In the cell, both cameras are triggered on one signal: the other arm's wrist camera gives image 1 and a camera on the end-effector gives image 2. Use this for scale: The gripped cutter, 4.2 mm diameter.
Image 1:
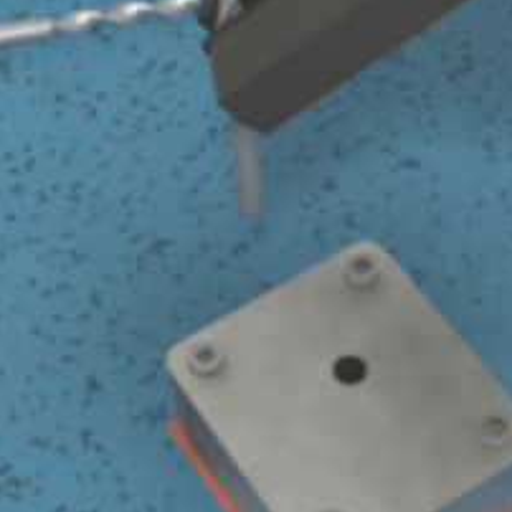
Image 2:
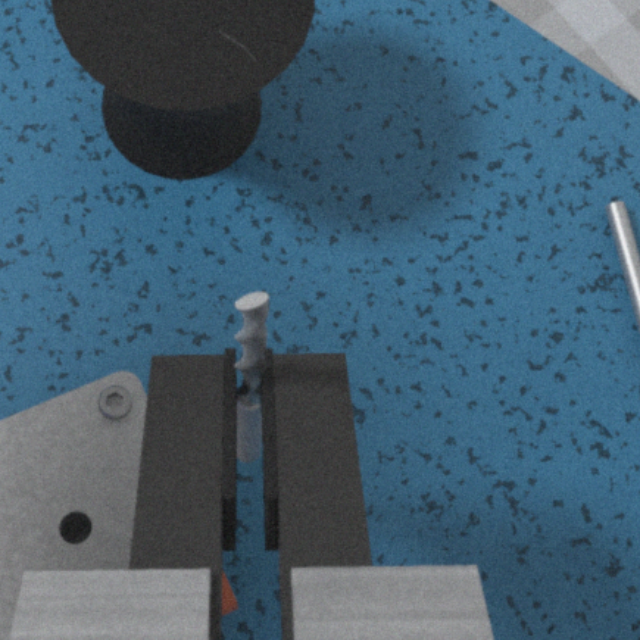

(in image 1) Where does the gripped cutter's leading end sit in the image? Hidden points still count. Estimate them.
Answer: (250, 206)

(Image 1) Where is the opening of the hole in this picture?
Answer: (349, 370)

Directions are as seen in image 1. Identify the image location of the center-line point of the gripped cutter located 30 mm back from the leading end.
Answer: (234, 60)

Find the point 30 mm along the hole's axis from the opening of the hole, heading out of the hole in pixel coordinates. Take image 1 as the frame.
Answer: (346, 247)

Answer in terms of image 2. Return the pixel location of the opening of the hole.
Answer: (75, 527)

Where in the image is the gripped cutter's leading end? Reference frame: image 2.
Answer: (247, 451)

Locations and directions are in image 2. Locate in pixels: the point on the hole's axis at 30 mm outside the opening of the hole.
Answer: (48, 477)

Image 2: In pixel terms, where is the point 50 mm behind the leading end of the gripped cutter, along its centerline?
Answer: (250, 341)

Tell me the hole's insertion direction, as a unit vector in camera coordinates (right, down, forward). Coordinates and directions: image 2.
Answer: [-0.01, 0.45, 0.89]

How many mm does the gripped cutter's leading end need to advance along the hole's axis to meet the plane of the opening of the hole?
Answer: 6.7 mm

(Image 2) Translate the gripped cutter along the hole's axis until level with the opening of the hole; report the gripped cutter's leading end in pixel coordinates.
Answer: (248, 462)

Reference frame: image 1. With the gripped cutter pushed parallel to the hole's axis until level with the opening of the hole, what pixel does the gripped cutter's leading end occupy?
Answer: (254, 233)

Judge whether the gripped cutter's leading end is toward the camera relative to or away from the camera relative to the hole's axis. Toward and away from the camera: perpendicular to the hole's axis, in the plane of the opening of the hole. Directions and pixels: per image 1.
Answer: Away

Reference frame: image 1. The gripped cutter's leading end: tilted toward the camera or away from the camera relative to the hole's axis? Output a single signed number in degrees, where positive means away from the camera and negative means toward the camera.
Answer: -1

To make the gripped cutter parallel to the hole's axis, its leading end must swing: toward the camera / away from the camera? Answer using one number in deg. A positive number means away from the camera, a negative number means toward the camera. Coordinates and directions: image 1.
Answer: 1
